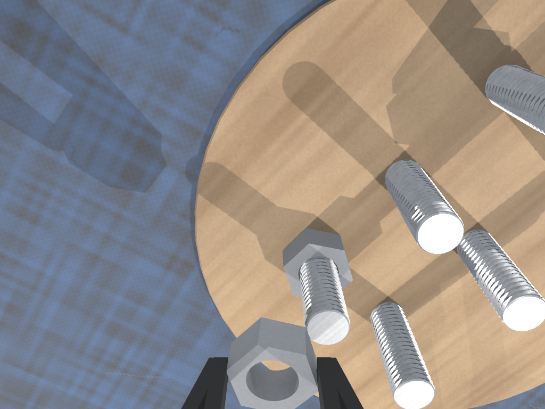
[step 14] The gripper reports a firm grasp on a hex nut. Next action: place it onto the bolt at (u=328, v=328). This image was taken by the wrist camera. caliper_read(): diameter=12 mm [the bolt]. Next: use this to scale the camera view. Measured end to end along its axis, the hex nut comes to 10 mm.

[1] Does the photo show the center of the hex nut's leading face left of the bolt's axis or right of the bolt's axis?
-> left
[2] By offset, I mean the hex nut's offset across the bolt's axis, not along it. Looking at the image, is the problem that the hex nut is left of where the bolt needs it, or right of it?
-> It's left of it.
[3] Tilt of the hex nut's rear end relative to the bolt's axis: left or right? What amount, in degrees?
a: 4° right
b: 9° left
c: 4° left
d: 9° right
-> c
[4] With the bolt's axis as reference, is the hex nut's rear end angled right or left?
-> left
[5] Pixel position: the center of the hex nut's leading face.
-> (274, 351)
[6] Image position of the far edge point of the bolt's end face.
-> (329, 345)
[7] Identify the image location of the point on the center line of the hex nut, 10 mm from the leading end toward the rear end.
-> (272, 380)
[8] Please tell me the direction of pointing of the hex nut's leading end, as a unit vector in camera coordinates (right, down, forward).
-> [0.06, -0.42, 0.90]
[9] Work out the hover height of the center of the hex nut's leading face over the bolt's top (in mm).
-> 7 mm
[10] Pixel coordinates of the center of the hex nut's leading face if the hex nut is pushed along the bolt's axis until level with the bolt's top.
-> (274, 333)
